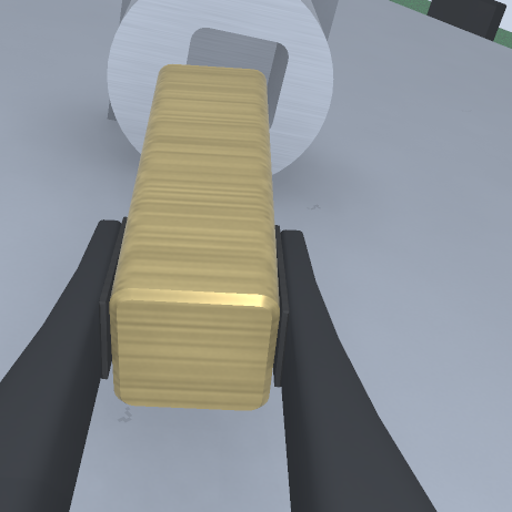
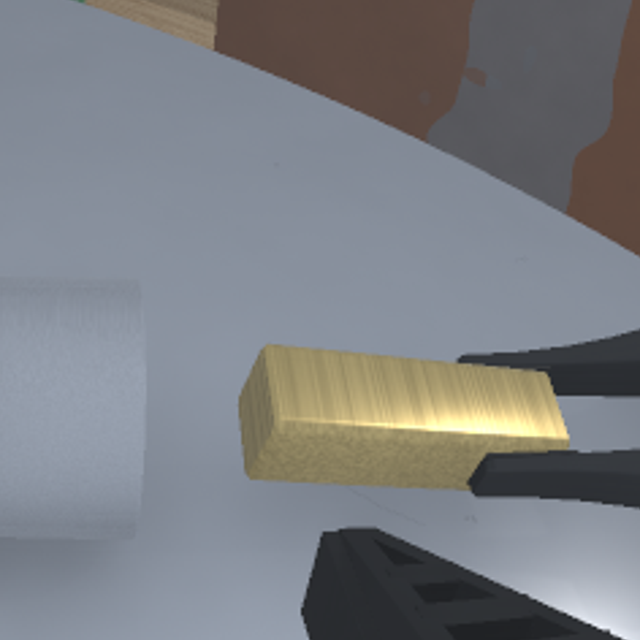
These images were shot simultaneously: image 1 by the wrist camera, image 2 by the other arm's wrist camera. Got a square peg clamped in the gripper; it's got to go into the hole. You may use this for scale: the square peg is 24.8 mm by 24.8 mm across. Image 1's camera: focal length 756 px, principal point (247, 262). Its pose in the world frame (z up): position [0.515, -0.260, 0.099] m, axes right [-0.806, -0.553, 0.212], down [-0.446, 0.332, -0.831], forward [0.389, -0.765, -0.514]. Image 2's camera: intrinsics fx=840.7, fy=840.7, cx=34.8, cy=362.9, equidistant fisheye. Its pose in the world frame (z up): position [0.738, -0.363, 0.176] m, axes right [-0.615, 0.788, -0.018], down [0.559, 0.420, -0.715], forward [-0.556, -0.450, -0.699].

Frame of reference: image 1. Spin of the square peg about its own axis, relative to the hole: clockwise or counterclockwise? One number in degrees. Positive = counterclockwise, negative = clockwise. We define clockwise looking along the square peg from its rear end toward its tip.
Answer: 8
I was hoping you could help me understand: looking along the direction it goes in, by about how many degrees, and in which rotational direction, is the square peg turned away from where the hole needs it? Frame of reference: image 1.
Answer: 8° counterclockwise
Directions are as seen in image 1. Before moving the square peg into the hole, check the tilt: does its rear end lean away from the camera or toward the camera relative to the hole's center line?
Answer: away
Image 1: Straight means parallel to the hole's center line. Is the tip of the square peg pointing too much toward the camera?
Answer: Yes
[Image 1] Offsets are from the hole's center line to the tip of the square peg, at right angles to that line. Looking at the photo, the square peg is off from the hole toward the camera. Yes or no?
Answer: Yes
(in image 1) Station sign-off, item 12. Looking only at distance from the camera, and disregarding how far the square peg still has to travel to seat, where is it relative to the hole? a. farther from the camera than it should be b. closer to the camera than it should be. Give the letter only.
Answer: b
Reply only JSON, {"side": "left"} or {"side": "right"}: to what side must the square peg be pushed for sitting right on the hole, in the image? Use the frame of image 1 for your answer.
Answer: {"side": "right"}
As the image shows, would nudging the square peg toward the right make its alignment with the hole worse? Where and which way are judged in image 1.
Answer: No
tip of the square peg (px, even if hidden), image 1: (211, 114)
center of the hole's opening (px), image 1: (232, 83)
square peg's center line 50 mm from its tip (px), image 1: (201, 238)
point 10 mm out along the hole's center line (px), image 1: (232, 95)
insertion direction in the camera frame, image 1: [-0.02, -0.53, 0.85]
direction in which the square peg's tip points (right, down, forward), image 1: [0.00, -0.61, 0.79]
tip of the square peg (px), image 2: (254, 412)
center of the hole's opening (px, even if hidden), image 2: (133, 395)
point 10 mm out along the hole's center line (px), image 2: (176, 396)
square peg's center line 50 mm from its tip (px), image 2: (440, 426)
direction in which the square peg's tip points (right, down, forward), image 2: [-1.00, -0.09, -0.03]
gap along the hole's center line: 28.0 mm
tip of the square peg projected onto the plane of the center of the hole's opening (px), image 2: (135, 410)
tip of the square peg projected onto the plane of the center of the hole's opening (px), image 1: (213, 76)
